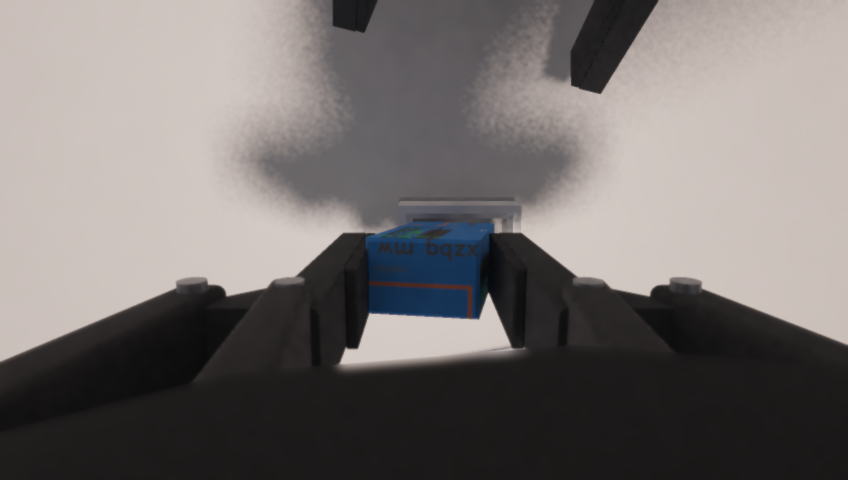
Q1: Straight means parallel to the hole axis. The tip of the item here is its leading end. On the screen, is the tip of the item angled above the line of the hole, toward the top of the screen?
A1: No
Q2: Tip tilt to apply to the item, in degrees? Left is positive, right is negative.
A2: +11°
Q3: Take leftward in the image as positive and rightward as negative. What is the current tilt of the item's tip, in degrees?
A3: -11°
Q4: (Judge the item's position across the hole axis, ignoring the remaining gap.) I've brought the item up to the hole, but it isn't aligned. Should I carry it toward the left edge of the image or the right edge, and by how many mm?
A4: The right edge, 2 mm
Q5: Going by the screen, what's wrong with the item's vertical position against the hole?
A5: It's high
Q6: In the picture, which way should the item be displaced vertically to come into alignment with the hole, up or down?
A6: Down
